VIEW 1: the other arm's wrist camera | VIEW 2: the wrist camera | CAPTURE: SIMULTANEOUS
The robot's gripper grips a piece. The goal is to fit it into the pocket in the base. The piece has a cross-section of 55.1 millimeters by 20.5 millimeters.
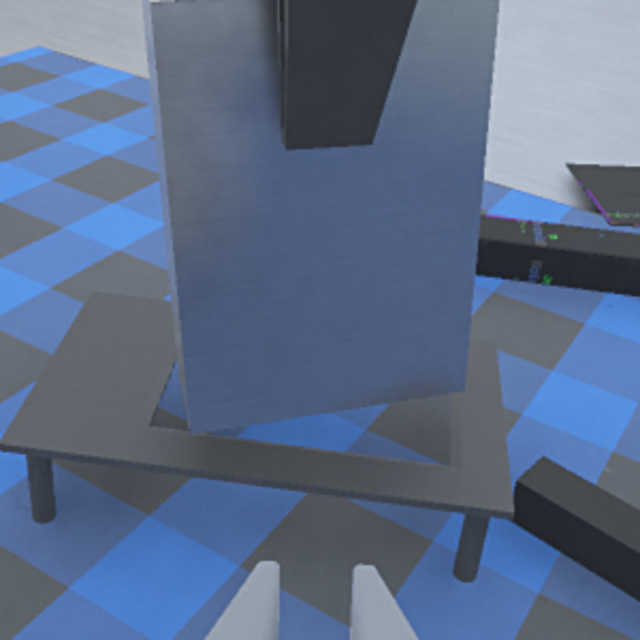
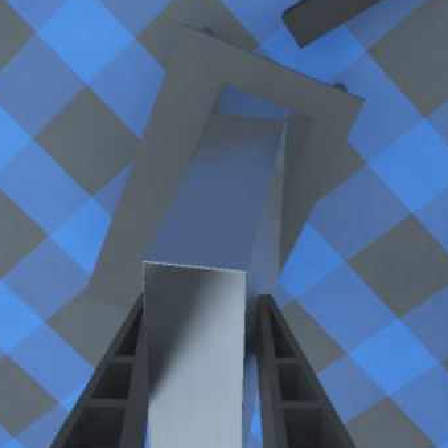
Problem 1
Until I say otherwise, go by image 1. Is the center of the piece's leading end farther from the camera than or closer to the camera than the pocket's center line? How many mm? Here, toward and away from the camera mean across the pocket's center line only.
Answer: 5.7 mm closer

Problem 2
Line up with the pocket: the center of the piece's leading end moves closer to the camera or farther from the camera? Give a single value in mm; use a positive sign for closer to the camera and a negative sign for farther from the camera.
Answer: -5.7

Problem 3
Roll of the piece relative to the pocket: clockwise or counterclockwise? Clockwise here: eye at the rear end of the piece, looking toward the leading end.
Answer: counterclockwise

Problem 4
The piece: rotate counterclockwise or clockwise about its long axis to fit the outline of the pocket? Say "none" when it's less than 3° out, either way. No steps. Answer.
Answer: clockwise

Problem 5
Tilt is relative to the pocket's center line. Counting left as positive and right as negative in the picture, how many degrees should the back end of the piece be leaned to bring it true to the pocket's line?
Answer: -5°

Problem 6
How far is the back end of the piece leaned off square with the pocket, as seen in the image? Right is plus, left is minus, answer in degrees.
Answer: -5°

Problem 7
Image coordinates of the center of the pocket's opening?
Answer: (306, 400)

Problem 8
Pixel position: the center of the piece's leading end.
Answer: (319, 382)

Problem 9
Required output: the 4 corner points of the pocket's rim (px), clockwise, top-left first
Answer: (179, 347), (449, 381), (451, 462), (148, 422)

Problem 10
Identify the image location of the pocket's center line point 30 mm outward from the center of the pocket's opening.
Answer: (317, 280)

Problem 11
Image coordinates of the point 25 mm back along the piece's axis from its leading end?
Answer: (318, 276)

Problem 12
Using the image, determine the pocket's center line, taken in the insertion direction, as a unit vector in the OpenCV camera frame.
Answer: [-0.07, 0.86, 0.51]

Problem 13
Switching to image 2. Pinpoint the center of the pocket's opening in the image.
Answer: (232, 189)

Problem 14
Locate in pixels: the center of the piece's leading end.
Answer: (248, 201)

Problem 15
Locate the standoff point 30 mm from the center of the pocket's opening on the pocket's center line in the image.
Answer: (218, 230)

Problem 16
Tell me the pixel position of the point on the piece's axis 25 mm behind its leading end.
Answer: (235, 243)

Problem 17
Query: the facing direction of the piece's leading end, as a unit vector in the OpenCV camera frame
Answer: [0.17, -0.43, 0.89]

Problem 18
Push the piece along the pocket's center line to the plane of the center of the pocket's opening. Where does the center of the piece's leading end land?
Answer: (251, 189)

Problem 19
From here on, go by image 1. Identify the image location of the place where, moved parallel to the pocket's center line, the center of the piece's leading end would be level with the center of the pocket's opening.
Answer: (315, 418)
